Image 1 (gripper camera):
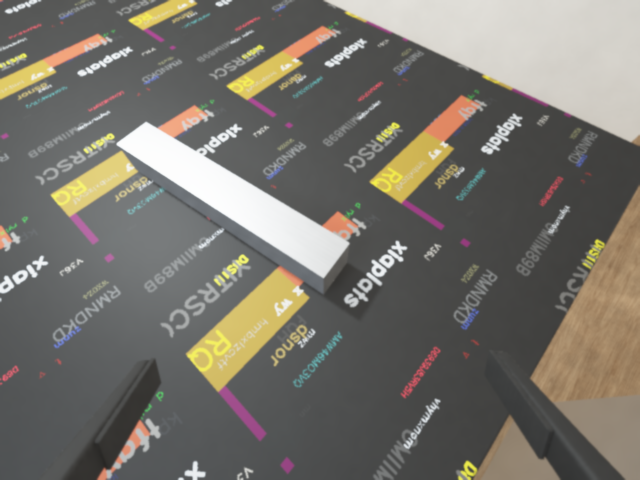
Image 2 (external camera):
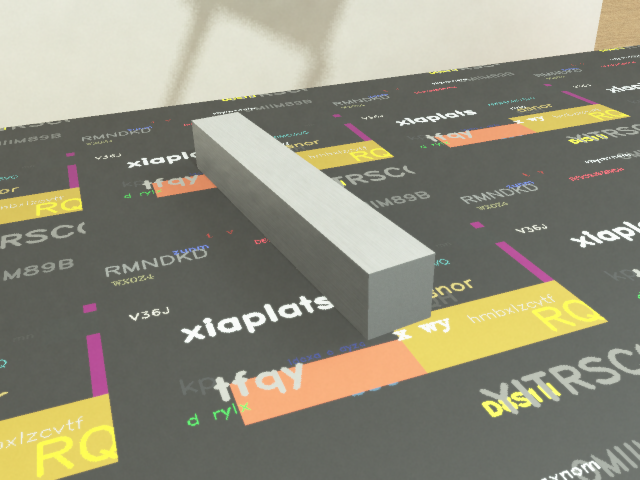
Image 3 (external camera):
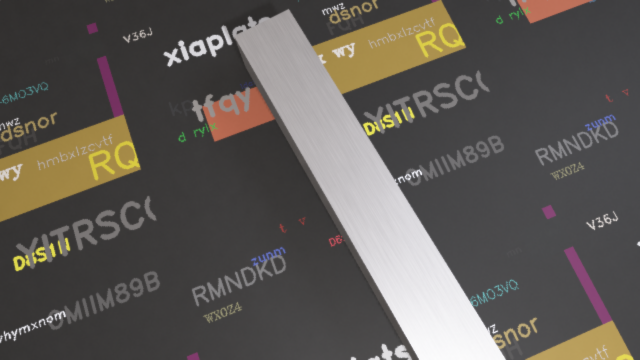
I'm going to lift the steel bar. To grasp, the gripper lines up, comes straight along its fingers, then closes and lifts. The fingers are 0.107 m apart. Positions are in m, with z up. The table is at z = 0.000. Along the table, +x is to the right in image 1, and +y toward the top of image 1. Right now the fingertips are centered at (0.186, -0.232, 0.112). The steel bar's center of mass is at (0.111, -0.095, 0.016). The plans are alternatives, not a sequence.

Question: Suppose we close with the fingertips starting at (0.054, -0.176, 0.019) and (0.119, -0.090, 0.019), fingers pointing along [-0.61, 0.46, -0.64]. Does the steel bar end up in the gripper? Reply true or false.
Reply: false

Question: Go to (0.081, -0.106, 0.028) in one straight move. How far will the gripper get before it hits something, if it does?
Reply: About 0.170 m

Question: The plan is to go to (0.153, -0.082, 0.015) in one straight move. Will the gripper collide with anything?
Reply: Yes.
